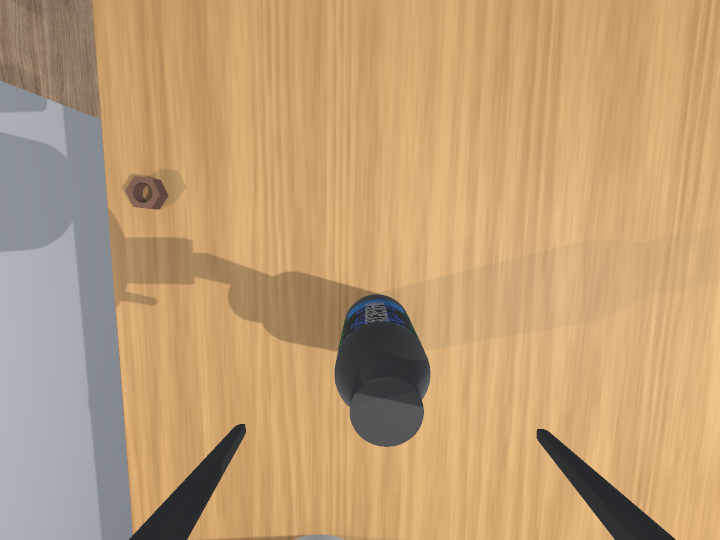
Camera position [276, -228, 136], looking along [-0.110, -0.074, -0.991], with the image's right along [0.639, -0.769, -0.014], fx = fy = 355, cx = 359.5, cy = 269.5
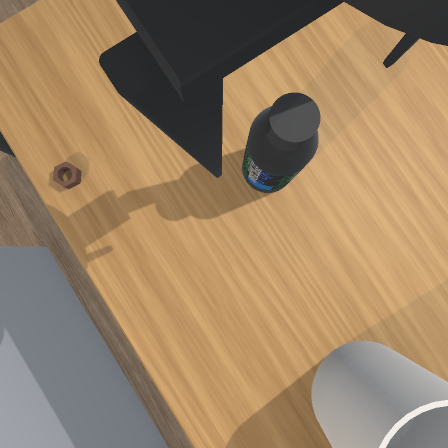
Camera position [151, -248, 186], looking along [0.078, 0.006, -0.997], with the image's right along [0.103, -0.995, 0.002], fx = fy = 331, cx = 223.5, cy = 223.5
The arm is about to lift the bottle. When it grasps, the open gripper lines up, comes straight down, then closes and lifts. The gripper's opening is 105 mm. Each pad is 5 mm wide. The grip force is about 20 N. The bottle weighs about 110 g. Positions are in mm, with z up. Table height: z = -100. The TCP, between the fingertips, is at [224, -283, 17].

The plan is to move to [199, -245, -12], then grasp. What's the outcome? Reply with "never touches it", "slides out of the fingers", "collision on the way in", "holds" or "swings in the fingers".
collision on the way in
